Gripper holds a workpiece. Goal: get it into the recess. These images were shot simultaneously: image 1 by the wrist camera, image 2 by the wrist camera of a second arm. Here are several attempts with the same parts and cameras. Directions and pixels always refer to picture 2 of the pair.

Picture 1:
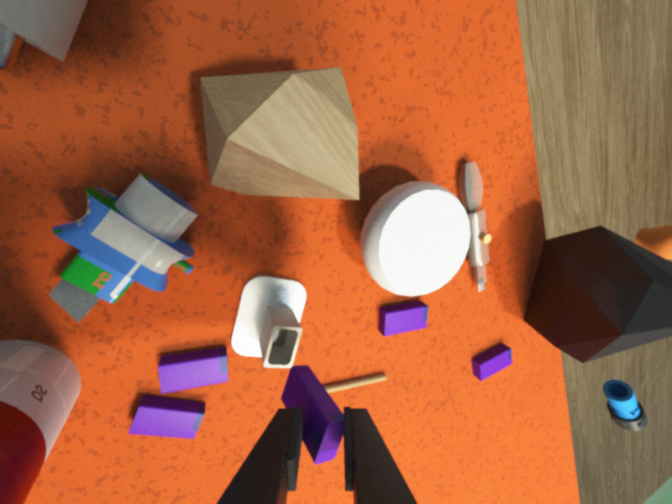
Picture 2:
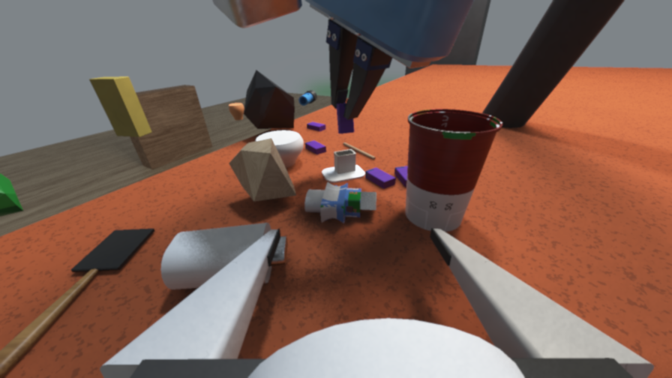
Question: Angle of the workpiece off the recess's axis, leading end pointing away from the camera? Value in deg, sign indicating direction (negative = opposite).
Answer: -11
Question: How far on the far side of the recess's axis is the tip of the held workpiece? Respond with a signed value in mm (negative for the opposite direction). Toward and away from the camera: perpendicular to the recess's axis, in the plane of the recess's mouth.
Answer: 2
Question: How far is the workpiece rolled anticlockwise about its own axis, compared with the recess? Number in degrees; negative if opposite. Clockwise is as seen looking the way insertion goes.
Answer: -2
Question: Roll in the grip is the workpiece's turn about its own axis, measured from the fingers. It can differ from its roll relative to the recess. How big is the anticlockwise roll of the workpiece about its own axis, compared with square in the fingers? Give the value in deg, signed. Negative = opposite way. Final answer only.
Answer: -21
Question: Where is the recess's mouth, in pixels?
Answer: [344, 152]
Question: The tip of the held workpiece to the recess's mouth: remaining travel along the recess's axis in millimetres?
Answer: 21 mm

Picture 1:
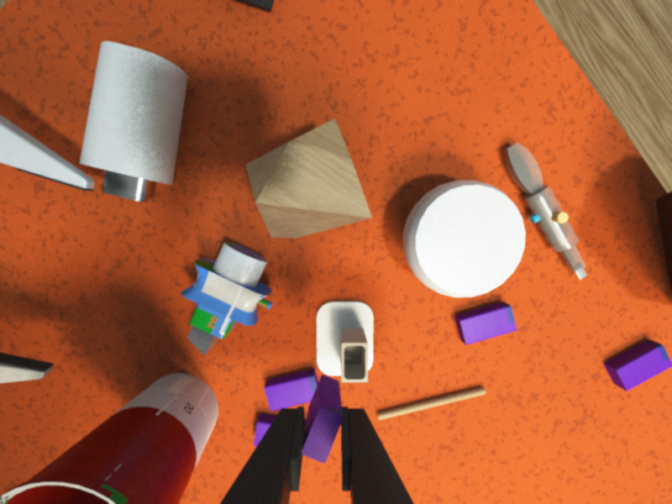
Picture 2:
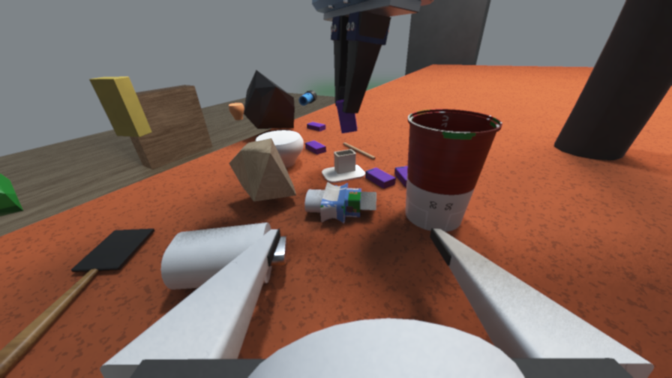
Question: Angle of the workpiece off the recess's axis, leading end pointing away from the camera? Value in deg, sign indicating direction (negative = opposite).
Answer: 3
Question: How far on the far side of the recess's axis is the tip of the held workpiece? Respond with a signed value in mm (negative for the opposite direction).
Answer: -14
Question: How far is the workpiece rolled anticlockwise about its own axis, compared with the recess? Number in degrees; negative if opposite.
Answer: -23
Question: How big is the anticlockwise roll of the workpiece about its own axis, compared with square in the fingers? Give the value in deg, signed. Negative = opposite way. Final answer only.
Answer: -23
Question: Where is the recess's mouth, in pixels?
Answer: [344, 152]
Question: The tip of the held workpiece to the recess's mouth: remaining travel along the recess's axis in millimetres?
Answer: 28 mm

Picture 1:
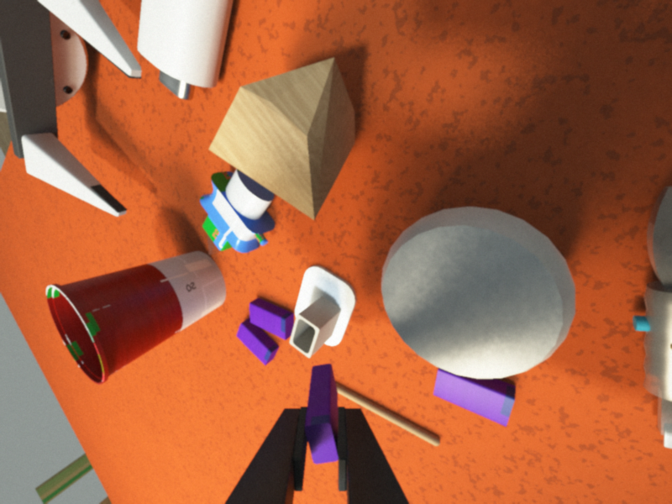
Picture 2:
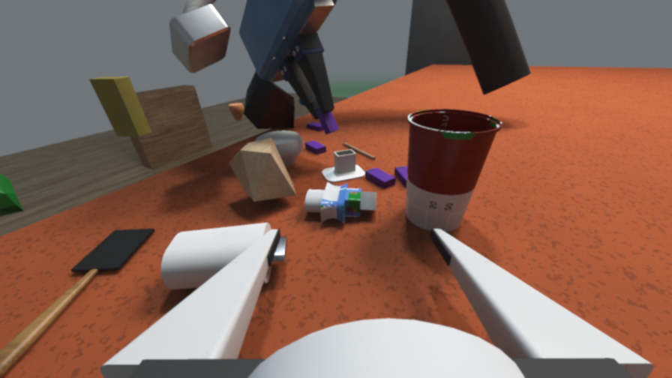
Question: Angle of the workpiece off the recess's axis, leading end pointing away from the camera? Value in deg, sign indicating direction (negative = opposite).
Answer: -23
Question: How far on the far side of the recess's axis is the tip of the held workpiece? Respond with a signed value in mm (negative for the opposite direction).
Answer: 20
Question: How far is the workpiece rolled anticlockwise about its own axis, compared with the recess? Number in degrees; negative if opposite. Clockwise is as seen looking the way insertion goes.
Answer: 30
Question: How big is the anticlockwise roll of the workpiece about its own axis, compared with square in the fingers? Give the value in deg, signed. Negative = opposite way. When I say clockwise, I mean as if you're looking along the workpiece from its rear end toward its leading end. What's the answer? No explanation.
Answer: 10
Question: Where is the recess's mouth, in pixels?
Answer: [344, 152]
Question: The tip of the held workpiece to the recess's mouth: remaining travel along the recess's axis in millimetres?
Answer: 17 mm

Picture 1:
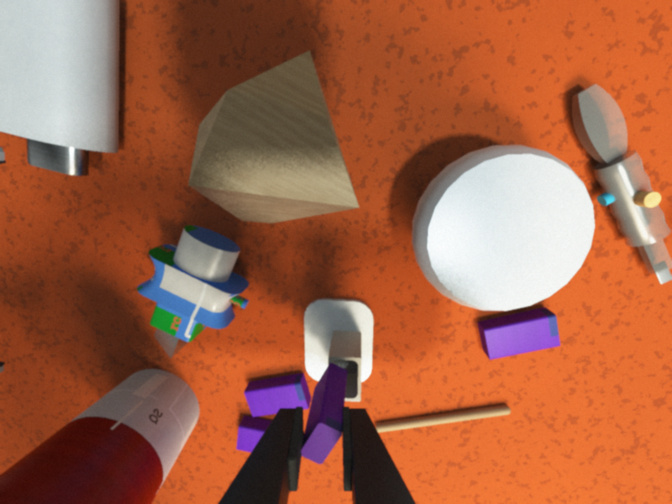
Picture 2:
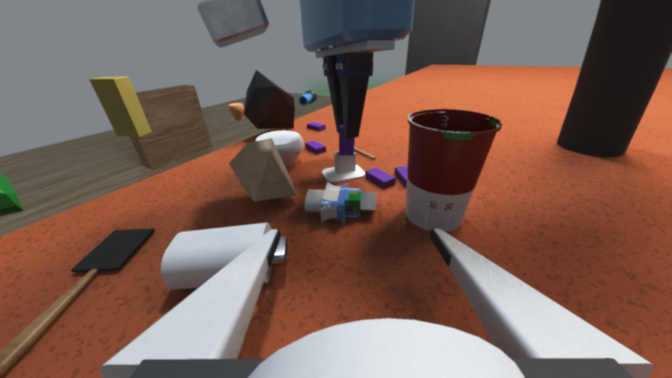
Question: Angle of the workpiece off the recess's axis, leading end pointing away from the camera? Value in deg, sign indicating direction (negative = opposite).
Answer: 0
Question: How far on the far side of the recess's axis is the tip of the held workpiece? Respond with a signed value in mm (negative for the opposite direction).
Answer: -5
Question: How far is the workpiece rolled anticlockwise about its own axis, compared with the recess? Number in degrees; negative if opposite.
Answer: -27
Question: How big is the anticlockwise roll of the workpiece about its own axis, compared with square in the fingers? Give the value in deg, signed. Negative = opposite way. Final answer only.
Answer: -27
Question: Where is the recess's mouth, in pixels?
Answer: [344, 152]
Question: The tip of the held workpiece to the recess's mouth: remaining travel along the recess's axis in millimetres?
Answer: 1 mm
